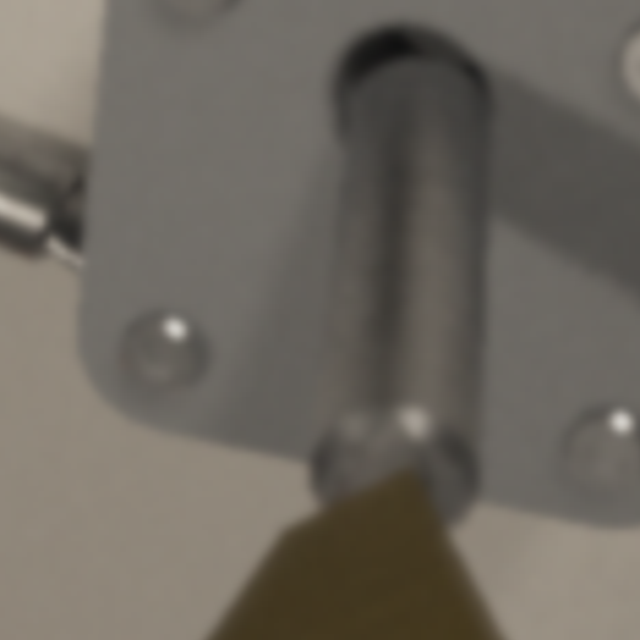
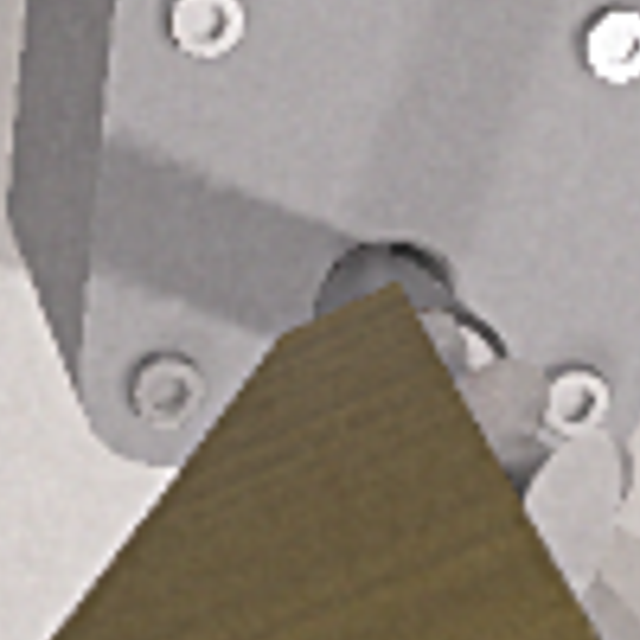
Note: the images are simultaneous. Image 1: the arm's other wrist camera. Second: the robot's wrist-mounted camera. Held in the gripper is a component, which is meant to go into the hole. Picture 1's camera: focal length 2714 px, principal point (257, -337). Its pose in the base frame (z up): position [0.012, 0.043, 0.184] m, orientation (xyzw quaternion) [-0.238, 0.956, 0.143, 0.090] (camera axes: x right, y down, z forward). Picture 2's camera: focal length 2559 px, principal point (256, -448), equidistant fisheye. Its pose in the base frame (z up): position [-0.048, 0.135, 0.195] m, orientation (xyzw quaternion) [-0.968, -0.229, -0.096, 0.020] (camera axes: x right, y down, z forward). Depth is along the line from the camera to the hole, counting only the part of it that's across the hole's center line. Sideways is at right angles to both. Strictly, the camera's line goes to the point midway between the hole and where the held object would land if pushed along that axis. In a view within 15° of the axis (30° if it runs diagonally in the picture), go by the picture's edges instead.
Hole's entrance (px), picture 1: (408, 103)
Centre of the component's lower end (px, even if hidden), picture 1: (420, 111)
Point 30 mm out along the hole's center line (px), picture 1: (285, 355)
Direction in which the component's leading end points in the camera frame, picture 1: [0.09, -0.41, 0.91]
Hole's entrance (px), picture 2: (389, 310)
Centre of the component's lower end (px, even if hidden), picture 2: (379, 314)
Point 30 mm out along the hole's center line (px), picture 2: (530, 473)
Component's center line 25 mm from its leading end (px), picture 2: (425, 369)
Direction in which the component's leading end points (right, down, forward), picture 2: [-0.05, 0.18, 0.98]
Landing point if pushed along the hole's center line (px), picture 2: (376, 310)
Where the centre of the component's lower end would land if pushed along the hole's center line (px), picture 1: (423, 105)
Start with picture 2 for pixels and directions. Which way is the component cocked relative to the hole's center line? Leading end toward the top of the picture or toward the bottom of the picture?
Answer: Down
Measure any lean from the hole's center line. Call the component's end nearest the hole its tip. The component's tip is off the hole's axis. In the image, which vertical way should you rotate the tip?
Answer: Up
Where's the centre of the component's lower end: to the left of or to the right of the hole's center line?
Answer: Left
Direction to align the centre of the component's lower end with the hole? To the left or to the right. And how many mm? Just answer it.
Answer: 0.9 mm right
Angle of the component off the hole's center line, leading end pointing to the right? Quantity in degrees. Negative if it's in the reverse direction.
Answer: 8
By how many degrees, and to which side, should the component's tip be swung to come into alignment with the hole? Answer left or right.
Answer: 8 degrees, left
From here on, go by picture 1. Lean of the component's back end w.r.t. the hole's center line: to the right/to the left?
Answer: Right
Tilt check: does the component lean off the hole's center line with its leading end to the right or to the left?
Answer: Left
